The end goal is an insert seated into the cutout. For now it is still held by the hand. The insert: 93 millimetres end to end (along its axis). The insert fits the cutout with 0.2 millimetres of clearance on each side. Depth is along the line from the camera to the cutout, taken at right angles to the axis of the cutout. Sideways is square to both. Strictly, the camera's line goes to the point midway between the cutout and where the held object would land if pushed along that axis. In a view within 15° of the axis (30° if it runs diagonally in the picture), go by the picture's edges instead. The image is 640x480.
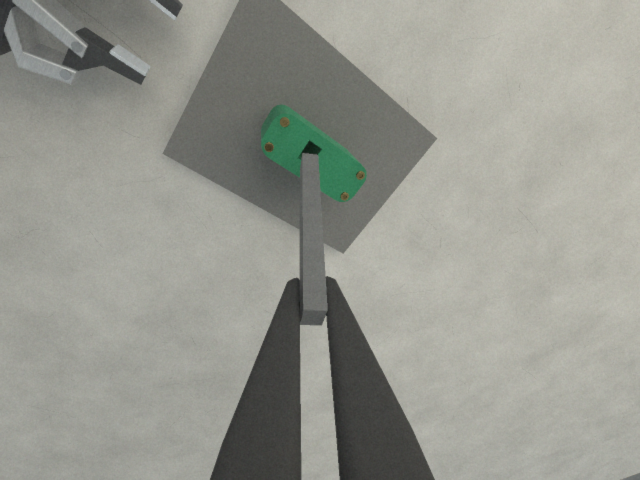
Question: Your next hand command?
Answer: Tilt the insert's tail end 14 degrees to the right and 15 degrees toward the viewer, pivoting on its tip. Twist it 28 degrees clockwise, as seen from its tail end. Move the insert 2.8 mm to the right and 0.7 mm toward the viewer. Then guide it straight in.

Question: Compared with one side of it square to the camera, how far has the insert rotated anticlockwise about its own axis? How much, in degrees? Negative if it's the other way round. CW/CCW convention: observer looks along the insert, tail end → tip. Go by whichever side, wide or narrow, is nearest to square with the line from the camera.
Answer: -9

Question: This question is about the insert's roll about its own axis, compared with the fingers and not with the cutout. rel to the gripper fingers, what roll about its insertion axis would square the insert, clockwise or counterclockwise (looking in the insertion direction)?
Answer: counterclockwise

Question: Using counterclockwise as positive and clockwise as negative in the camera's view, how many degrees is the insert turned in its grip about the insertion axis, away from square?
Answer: -10°
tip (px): (308, 162)
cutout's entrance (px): (309, 153)
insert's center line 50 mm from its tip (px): (310, 229)
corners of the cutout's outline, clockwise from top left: (309, 140), (321, 149), (310, 166), (297, 158)
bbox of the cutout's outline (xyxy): [297, 140, 321, 166]
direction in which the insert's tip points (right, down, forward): [-0.04, -0.76, 0.65]
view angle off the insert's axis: 36 degrees
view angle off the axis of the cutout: 16 degrees
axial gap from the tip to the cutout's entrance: 11.9 mm
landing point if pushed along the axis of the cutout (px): (306, 156)
